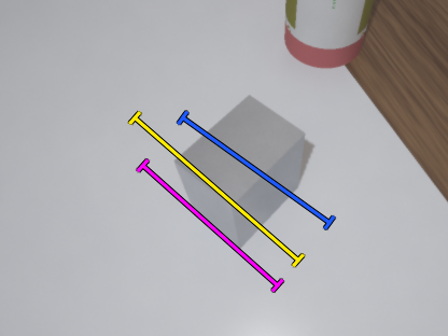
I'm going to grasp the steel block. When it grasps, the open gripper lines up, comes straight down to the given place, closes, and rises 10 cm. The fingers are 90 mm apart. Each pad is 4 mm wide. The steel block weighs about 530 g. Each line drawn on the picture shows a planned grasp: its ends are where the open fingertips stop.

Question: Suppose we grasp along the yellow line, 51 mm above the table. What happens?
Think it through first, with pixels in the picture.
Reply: Open fingertips: [134, 117] and [298, 260]
Way in: clear.
Between the pads: nothing. They close 4 mm short of it.
Answer: The fingers miss it, and close on air.
